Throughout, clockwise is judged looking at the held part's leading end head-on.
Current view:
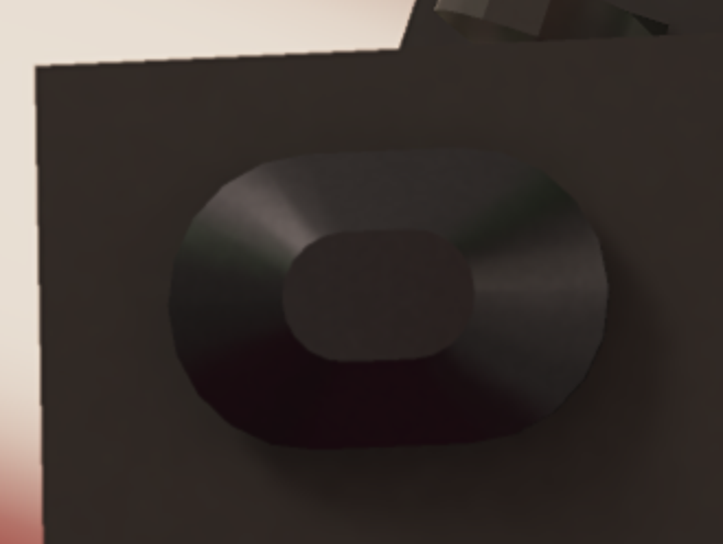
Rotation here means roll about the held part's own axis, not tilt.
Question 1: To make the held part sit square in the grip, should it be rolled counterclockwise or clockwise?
clockwise

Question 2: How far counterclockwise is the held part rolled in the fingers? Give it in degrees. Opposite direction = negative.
21.1
